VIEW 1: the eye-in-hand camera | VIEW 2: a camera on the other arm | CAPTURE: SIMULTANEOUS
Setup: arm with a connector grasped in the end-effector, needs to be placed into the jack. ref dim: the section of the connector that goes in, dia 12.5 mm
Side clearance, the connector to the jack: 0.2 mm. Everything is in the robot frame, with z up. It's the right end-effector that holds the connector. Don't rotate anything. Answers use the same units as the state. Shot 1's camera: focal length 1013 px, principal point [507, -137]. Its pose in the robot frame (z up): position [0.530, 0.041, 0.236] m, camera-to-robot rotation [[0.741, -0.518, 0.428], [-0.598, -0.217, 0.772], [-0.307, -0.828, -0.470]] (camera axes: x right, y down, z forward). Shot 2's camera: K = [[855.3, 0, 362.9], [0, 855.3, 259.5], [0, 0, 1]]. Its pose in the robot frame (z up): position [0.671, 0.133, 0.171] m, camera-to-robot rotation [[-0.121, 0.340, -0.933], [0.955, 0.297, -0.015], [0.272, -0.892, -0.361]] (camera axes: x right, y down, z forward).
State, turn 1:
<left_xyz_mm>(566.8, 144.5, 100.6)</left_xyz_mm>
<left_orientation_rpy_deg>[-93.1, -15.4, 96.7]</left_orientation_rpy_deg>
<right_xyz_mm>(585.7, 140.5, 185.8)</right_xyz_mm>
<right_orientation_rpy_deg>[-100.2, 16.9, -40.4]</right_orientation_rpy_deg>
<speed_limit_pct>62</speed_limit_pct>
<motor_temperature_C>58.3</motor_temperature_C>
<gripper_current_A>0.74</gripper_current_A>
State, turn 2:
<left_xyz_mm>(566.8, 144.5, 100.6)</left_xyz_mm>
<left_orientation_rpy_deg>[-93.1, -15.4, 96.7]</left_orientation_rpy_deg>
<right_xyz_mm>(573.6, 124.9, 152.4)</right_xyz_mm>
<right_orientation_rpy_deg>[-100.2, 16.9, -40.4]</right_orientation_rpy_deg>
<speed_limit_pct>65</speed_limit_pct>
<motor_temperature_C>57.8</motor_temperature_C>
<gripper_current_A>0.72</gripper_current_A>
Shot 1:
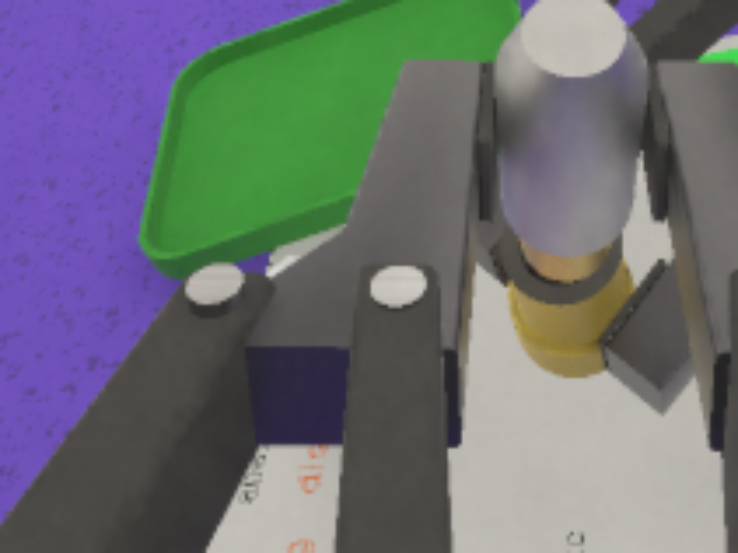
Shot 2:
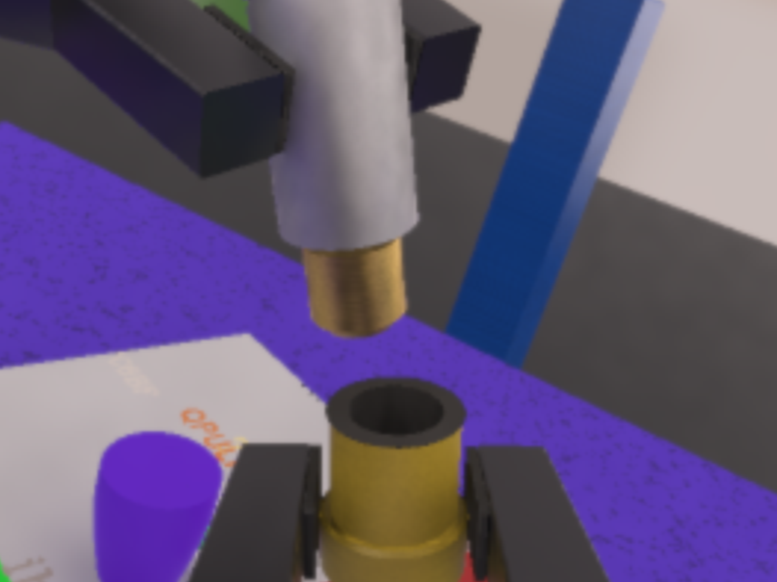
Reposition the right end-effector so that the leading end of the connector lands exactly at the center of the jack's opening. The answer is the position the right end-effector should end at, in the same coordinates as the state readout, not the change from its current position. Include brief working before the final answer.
Now at (573.6, 124.9, 152.4)
Move by (2.7, 7.9, -9.2)
x: 573.6 + 2.7 = 576.3
y: 124.9 + 7.9 = 132.8
z: 152.4 - 9.2 = 143.2
Answer: (576.3, 132.8, 143.2)

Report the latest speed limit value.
65%

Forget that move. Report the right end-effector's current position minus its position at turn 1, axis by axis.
(-12.1, -15.6, -33.4)
